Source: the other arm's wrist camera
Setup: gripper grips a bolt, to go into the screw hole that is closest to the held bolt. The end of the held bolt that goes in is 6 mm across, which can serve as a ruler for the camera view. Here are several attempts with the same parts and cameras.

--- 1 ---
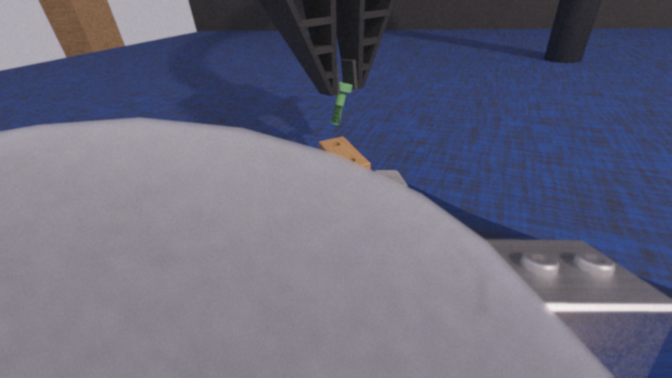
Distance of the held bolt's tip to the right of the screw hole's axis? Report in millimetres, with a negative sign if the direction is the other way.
0.8
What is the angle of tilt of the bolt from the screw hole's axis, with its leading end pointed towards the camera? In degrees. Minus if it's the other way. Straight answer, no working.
11
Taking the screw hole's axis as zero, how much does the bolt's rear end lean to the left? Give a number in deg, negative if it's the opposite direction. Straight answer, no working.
-16
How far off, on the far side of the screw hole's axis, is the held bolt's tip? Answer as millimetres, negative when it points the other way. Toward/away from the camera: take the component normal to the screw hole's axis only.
-1.4
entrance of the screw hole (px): (335, 144)
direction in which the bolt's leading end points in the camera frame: [-0.21, 0.91, 0.36]

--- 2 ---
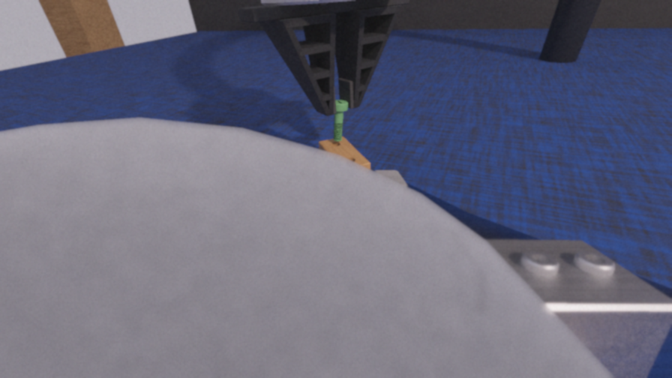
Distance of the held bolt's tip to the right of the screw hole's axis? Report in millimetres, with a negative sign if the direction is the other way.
1.8
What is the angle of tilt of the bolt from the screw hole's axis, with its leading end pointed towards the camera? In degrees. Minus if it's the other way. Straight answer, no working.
4
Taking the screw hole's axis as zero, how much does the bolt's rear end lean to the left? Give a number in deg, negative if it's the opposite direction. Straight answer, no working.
-6
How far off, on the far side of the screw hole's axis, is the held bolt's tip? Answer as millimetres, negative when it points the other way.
1.9
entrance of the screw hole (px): (335, 144)
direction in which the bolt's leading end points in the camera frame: [-0.04, 0.87, 0.49]

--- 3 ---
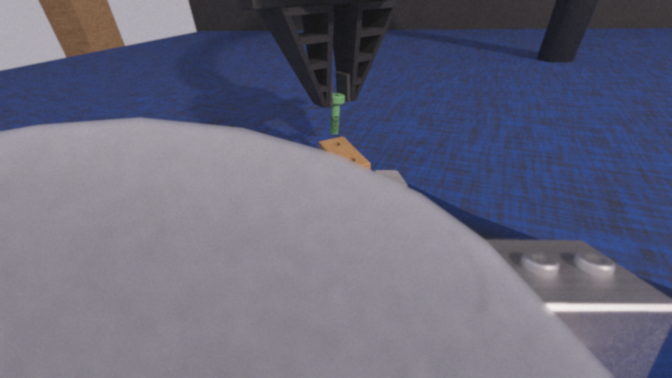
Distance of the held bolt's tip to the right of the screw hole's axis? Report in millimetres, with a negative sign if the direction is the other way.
-0.4
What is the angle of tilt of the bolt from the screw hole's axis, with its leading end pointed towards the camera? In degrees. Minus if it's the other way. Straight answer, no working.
5
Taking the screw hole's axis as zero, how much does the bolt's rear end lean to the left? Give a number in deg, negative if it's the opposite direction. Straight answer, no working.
-7
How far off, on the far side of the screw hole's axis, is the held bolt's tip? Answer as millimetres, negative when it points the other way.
5.3
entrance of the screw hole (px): (335, 144)
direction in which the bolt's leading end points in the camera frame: [-0.06, 0.88, 0.48]

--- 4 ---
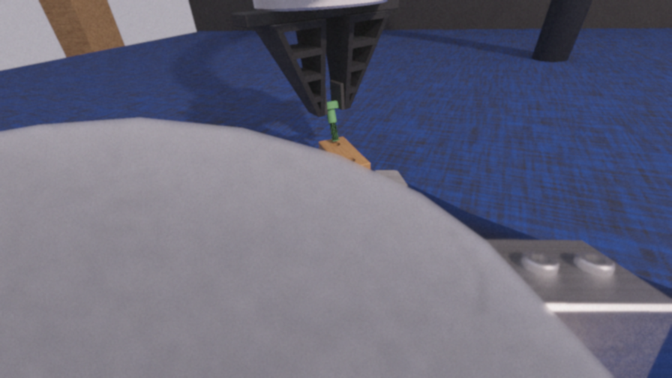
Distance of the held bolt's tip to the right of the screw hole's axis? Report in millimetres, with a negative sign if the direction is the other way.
0.4
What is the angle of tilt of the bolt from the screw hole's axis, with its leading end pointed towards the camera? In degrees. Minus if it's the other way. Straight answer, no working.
21
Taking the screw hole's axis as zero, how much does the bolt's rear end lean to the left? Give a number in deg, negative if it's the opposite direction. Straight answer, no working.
6
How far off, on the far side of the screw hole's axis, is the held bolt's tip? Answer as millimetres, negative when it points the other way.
1.7
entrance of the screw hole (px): (335, 144)
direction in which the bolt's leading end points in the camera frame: [0.17, 0.96, 0.20]

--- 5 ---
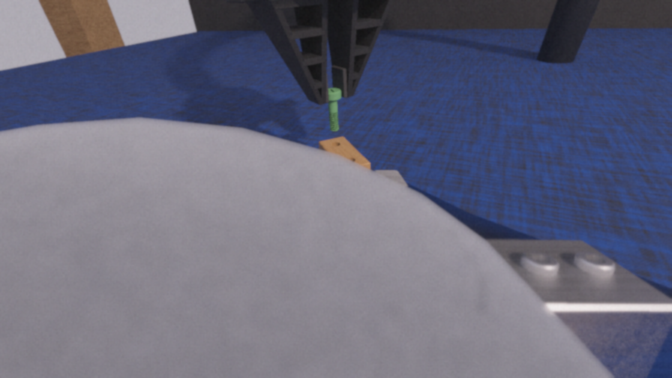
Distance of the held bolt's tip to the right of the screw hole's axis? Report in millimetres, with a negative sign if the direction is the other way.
0.0
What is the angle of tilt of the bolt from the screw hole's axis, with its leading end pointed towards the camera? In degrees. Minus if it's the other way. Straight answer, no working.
0
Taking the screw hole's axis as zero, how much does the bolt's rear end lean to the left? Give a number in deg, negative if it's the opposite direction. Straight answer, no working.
0
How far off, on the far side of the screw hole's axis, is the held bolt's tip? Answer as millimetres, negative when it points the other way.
0.0
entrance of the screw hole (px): (335, 144)
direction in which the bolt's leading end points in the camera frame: [0.06, 0.84, 0.55]

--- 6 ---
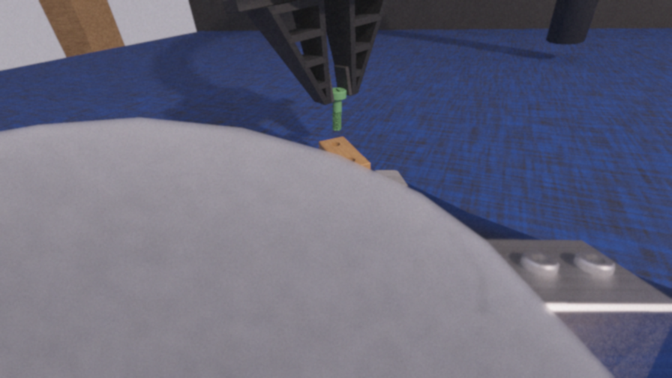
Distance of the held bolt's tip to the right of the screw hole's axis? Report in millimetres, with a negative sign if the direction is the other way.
1.6
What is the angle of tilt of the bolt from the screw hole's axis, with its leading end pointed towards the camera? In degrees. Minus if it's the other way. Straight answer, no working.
0
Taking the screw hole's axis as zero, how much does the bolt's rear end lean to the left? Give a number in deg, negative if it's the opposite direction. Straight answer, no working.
-4
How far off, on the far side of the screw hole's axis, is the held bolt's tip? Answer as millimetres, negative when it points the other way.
0.8
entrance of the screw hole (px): (335, 144)
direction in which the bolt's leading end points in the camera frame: [-0.01, 0.84, 0.54]
